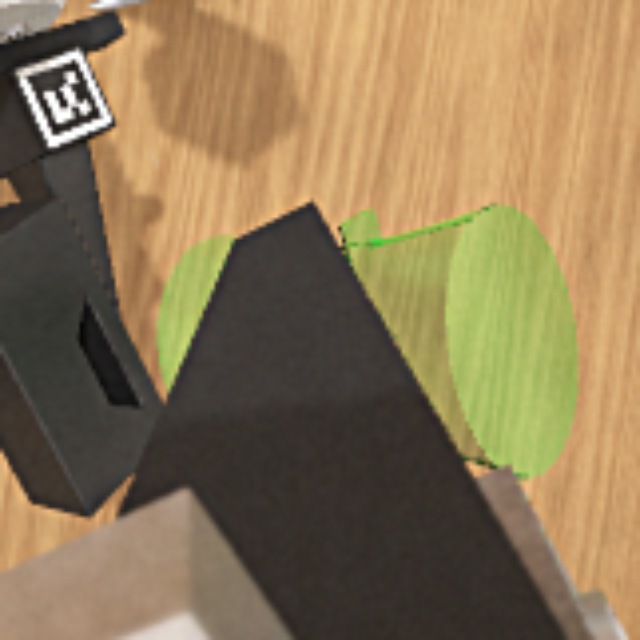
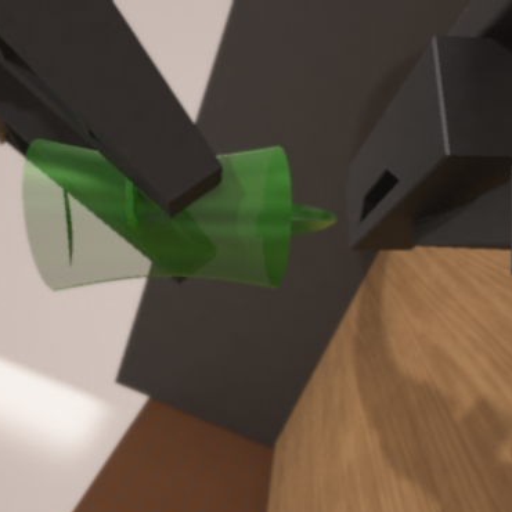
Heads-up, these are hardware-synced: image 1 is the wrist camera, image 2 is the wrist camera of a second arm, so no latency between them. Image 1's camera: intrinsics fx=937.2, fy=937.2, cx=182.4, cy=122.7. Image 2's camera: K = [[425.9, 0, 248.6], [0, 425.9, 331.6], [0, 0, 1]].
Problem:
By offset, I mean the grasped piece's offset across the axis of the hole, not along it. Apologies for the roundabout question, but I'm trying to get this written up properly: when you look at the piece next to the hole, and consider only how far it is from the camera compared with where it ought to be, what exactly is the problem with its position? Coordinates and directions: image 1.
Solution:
It's too far from the camera
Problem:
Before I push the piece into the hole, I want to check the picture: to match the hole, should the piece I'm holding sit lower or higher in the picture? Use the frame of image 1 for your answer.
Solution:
lower
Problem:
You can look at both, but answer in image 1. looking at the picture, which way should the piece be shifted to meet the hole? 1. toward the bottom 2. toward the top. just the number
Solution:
1
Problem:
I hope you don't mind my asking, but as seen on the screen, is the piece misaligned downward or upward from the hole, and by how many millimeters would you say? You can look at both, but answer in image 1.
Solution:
Upward, 4 mm
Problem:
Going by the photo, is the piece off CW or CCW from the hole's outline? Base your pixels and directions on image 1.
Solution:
It's off 12° CW.
